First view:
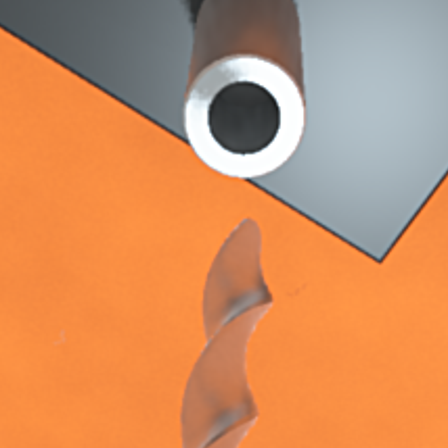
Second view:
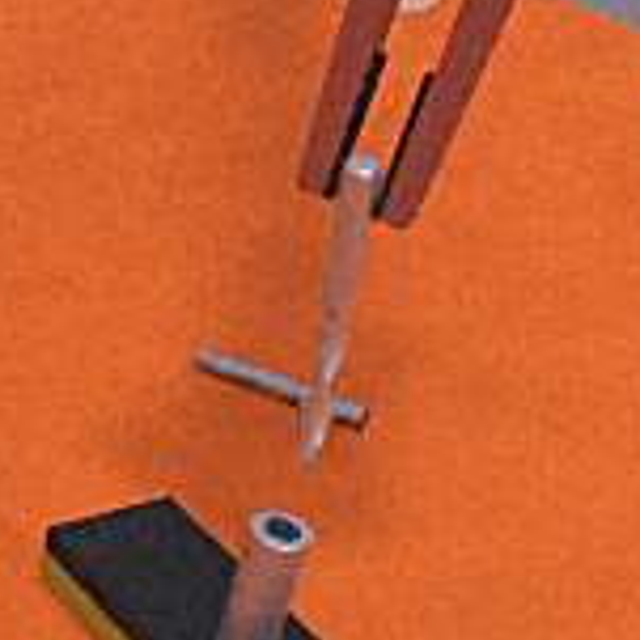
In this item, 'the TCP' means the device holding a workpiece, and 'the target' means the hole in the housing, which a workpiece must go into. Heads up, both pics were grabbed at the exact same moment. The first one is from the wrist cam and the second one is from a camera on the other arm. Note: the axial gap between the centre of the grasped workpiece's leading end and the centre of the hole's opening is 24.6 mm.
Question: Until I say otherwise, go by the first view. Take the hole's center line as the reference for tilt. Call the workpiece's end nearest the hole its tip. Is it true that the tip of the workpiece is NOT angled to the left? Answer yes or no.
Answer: yes
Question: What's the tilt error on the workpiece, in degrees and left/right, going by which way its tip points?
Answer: 4° right
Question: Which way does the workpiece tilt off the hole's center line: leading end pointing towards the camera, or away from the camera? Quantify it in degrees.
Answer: 9° towards
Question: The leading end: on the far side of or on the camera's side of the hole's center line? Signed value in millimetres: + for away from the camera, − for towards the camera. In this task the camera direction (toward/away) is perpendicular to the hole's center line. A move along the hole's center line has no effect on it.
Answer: 6
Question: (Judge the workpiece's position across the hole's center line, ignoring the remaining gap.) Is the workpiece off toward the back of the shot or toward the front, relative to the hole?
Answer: Toward the back
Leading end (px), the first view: (246, 247)
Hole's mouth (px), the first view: (244, 118)
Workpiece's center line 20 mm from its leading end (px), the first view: (229, 353)
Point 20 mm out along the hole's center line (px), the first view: (241, 178)
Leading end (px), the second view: (304, 458)
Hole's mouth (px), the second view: (282, 529)
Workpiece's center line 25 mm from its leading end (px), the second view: (322, 369)
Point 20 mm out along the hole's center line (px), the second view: (304, 461)
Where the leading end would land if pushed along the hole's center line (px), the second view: (276, 543)
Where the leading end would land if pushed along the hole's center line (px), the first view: (248, 168)
